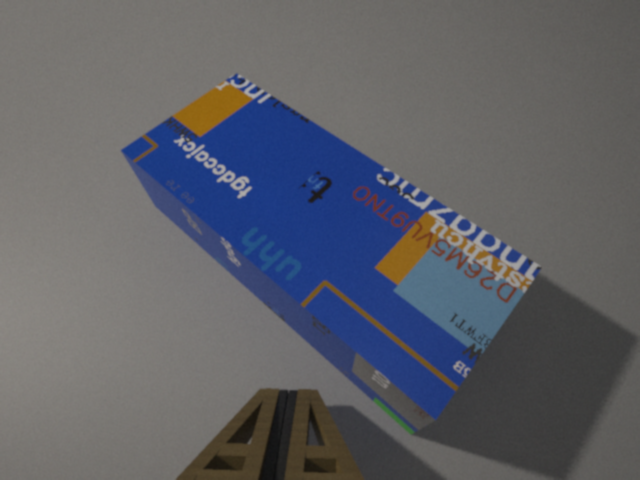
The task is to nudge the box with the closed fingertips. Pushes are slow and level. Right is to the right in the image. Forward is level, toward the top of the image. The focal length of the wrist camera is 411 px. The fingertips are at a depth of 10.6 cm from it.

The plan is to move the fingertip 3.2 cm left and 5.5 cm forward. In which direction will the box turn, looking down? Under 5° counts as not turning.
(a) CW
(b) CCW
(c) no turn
a

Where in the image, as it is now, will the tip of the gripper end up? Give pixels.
[198, 220]

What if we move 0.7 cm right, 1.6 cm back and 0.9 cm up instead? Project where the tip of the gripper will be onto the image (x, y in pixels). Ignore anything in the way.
[316, 467]

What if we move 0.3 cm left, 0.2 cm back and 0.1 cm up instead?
[275, 402]
